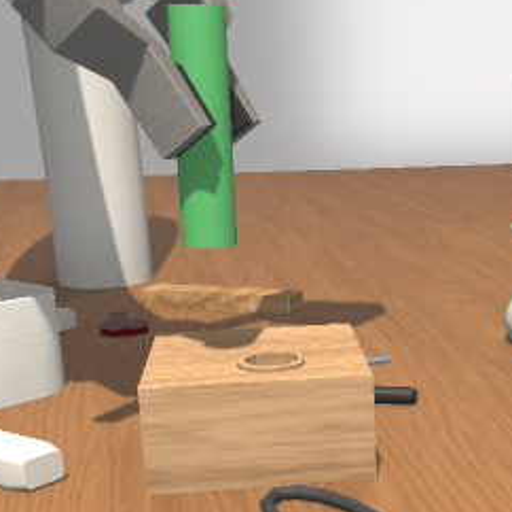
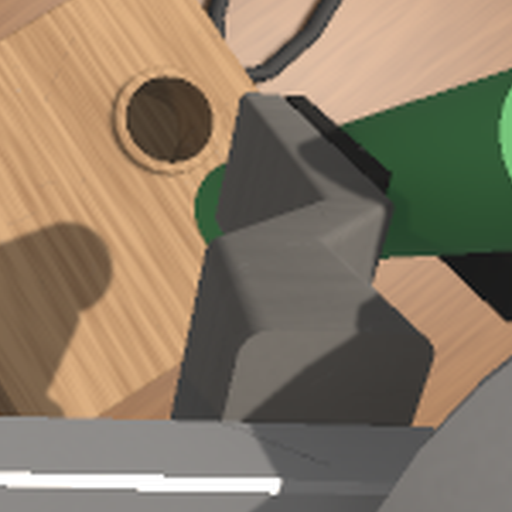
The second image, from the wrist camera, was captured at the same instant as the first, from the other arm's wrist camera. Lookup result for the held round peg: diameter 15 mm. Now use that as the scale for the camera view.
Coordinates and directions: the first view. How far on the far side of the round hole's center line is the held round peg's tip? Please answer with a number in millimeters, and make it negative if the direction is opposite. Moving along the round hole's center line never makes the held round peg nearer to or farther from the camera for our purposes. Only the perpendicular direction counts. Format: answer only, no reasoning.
10.3
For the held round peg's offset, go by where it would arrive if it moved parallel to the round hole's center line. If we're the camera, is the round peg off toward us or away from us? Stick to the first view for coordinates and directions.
away from us
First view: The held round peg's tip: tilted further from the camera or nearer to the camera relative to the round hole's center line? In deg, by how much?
1.1° further
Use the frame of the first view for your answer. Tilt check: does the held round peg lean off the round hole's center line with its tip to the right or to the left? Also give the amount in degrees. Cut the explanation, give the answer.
1.0° left
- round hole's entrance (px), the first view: [271, 358]
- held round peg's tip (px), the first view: [210, 244]
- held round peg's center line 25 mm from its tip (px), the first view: [204, 152]
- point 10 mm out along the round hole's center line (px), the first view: [268, 323]
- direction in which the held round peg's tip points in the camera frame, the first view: [-0.01, 0.95, 0.32]
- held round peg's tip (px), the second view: [248, 212]
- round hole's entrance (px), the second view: [169, 119]
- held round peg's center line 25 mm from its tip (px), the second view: [342, 194]
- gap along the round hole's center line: 31.3 mm
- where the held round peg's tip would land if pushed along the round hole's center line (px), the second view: [169, 223]
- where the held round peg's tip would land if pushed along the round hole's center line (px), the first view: [218, 353]
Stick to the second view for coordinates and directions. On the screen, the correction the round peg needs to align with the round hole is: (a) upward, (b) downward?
(a) upward
